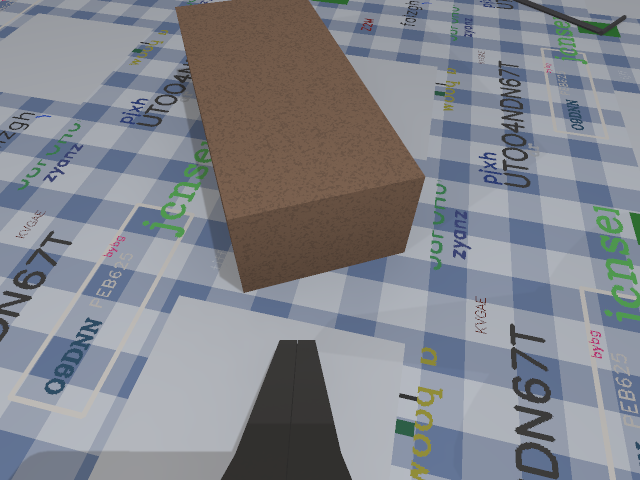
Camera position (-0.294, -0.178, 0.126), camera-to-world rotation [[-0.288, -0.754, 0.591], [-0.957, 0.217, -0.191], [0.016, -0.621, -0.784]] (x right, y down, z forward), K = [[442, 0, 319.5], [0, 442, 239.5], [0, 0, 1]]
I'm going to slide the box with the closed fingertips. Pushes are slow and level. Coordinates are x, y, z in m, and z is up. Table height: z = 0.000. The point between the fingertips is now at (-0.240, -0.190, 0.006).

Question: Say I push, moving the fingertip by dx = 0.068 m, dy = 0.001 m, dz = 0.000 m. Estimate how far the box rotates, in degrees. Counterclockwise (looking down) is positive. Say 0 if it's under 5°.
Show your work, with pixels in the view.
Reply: The push goes from (297, 348) to (249, 188).
In the view, it goes mostly up.
The center of mass is at (278, 117). Projected to the push's height, it's at (279, 141).
The push's line passes left of the center of mass.
Pushing up, left of the center of mass, turns it clockwise.
Answer: -12

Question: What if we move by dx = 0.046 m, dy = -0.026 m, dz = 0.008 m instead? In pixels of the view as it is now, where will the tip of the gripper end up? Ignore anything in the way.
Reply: (335, 199)

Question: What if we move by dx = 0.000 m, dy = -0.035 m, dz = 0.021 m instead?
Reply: (421, 279)

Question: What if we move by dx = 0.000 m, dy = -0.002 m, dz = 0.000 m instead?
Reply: (303, 346)
